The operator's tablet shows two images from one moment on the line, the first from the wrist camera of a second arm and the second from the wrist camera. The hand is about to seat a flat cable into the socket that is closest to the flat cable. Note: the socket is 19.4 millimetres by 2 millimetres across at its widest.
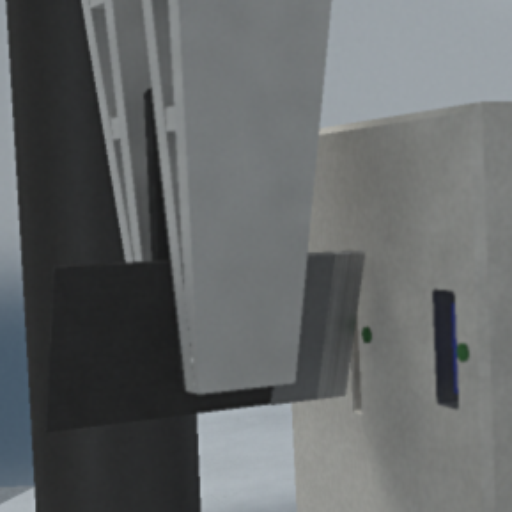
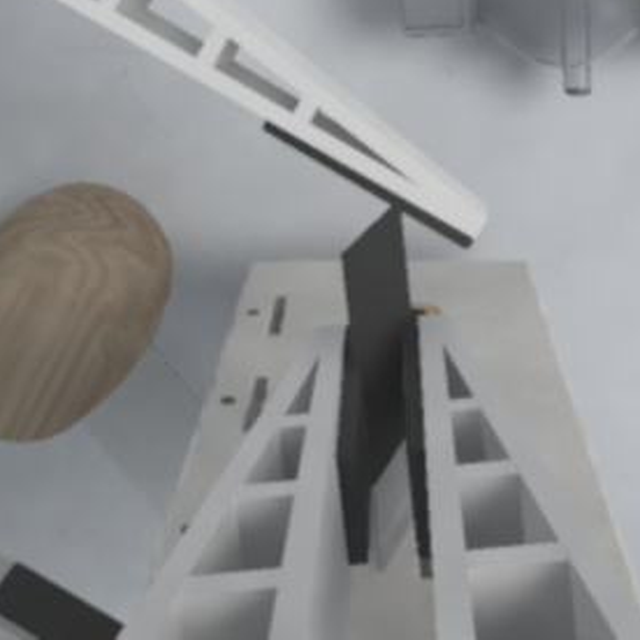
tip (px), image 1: (353, 324)
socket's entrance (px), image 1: (353, 332)
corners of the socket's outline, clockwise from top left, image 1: (347, 252), (353, 252), (360, 412), (353, 410)
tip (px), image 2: (405, 526)
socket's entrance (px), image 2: (426, 530)
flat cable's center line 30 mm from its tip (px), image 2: (378, 279)
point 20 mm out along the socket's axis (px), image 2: (426, 367)
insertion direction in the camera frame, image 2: [0.00, 0.99, 0.17]
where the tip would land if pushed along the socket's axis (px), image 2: (405, 536)
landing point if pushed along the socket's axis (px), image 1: (362, 323)

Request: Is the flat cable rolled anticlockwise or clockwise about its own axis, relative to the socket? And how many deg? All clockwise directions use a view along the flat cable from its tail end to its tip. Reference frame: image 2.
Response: clockwise, 18°

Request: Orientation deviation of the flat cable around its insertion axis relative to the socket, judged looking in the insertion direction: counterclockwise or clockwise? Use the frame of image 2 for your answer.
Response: clockwise

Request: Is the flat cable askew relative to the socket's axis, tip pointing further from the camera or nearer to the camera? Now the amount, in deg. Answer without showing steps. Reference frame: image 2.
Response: further, 1°

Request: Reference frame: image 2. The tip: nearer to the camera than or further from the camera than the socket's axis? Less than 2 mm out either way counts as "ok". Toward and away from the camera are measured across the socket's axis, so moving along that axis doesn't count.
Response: ok

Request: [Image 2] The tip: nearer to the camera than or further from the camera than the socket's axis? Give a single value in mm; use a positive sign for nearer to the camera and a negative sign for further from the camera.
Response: 1.3

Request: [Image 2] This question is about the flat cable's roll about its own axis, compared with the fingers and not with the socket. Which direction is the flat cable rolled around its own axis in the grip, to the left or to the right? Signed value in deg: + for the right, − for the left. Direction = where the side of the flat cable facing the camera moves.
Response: -18
